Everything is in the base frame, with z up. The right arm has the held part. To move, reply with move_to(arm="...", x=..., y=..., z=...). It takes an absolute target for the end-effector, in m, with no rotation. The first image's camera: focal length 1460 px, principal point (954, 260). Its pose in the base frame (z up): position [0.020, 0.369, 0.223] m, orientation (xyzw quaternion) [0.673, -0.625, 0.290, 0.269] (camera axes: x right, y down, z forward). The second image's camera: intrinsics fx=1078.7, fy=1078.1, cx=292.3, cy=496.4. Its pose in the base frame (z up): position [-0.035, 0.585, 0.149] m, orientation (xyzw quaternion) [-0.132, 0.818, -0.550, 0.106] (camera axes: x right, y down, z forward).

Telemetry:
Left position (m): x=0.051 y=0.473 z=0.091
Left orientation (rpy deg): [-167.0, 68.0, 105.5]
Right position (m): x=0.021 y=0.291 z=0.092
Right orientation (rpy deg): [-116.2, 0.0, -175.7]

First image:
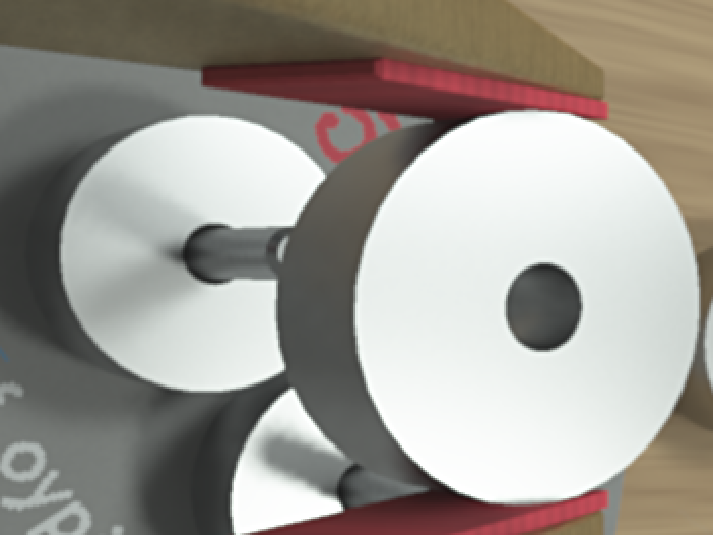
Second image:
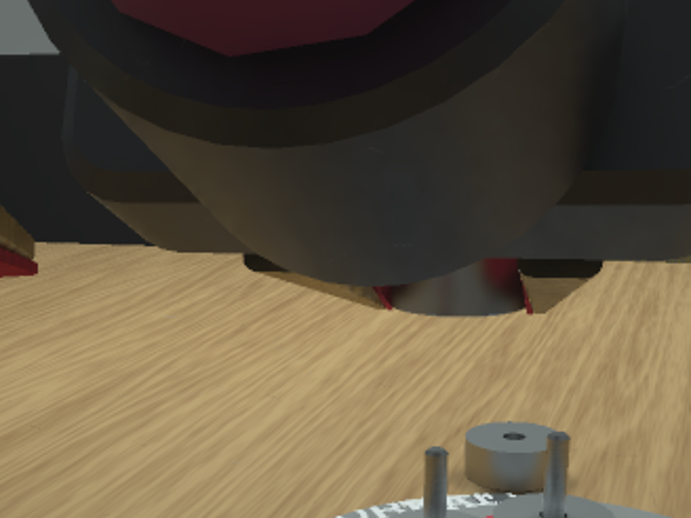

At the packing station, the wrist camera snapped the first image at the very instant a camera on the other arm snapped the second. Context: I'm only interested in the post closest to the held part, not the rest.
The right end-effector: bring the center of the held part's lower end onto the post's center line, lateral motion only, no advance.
move_to(arm="right", x=0.026, y=0.290, z=0.092)
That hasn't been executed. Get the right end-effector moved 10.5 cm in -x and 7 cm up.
move_to(arm="right", x=-0.084, y=0.291, z=0.162)
